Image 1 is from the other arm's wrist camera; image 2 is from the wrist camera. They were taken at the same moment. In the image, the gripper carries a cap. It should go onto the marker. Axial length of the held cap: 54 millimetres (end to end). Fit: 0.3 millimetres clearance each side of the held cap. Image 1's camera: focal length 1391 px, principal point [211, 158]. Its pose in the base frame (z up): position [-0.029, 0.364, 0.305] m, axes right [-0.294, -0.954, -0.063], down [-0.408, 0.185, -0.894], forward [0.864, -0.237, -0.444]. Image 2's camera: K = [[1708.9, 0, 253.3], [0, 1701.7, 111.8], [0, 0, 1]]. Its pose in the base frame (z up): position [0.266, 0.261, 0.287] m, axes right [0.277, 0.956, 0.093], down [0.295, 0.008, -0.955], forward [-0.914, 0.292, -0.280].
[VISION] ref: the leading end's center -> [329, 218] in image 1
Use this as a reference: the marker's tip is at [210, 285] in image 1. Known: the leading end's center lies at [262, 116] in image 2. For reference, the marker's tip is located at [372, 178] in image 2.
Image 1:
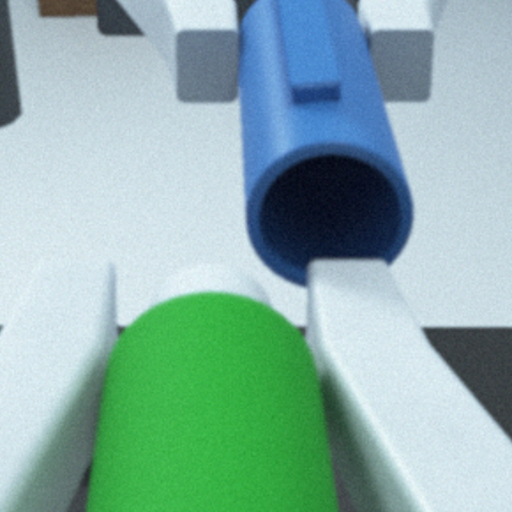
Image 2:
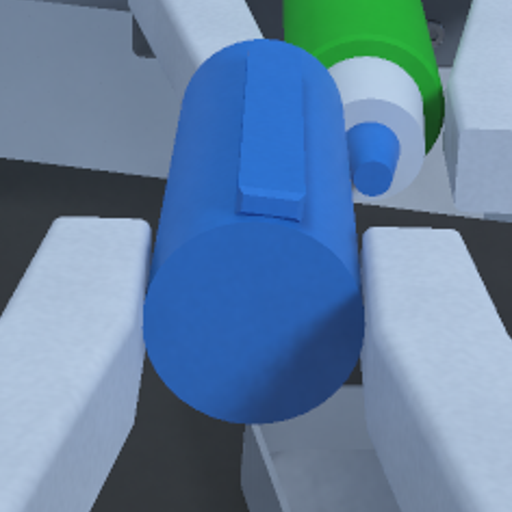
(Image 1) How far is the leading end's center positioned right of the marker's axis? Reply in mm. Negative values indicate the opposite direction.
+13
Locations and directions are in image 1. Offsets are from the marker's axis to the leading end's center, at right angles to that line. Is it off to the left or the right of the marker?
right
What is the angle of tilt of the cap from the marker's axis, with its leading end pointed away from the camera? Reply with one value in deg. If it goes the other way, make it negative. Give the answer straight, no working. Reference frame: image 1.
+3
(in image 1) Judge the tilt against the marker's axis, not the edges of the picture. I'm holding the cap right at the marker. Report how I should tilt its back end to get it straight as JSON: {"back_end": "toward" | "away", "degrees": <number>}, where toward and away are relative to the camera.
{"back_end": "away", "degrees": 3}
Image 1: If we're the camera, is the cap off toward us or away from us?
toward us
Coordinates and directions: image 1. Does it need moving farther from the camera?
Yes.
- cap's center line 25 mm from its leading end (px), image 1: [314, 126]
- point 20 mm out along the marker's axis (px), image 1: [209, 211]
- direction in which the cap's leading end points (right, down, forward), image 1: [0.00, 0.42, -0.91]
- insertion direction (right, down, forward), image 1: [0.00, 0.36, -0.93]
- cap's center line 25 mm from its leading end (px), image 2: [258, 196]
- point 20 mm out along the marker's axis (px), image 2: [382, 257]
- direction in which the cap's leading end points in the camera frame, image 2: [0.02, -0.31, 0.95]
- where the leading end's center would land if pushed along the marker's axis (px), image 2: [262, 113]
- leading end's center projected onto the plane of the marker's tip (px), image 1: [330, 221]
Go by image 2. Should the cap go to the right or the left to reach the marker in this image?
The right
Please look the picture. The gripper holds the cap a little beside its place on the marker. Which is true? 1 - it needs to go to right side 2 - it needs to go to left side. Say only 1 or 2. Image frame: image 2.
1
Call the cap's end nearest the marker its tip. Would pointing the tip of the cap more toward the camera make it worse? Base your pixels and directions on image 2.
No
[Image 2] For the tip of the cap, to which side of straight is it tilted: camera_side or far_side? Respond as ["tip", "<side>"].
["tip", "far_side"]
